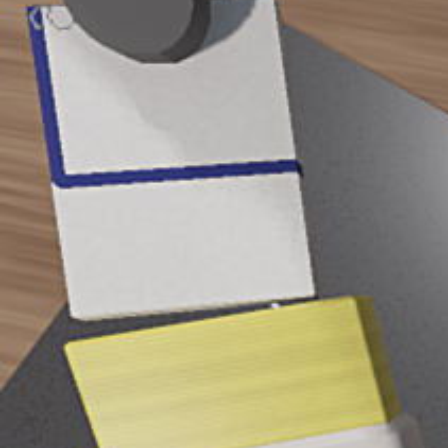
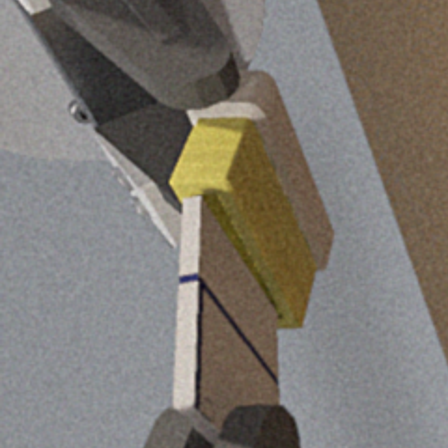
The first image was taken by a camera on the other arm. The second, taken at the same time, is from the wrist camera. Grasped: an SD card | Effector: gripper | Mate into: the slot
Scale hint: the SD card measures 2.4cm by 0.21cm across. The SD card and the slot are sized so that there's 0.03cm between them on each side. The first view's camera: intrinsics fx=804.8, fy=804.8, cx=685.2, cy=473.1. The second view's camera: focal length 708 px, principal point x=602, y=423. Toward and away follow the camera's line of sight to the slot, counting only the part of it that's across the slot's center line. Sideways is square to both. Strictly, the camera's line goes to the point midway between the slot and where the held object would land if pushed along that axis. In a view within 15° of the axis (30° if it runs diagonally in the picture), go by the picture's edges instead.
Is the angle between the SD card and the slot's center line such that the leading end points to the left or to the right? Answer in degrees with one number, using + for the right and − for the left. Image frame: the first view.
-7.8
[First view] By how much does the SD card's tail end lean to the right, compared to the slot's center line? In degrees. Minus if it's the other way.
+7.8
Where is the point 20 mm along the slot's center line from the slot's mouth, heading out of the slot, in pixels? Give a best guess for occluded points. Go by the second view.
x=208, y=374
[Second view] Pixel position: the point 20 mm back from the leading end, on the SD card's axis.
x=234, y=375
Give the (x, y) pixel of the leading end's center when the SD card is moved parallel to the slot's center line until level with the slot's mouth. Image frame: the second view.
x=237, y=253
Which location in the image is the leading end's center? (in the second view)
x=234, y=260
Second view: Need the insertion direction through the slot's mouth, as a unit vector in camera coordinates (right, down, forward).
[-0.05, -0.84, 0.55]
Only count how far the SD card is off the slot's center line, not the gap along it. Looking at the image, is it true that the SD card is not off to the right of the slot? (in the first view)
Yes
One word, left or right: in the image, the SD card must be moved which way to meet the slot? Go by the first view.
right
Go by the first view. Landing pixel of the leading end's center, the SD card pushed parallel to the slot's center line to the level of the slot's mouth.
x=204, y=321
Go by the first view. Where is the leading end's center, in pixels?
x=199, y=308
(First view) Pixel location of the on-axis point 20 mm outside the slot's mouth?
x=166, y=120
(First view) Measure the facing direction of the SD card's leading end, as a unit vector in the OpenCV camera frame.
[0.12, 0.99, 0.03]
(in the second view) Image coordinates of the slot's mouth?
x=243, y=265
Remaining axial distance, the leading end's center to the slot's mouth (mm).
1 mm
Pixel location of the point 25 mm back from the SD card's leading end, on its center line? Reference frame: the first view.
x=166, y=72
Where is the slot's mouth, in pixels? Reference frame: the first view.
x=225, y=317
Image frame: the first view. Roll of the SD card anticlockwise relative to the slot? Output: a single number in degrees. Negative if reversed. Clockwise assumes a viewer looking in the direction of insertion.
+1.7
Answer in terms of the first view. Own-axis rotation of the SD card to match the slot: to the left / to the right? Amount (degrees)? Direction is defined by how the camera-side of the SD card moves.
left, 1.7°
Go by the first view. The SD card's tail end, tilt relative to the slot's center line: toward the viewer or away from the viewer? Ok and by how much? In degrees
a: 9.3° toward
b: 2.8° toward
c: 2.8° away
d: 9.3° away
d
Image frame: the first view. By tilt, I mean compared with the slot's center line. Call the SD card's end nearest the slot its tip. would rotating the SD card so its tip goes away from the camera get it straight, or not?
yes
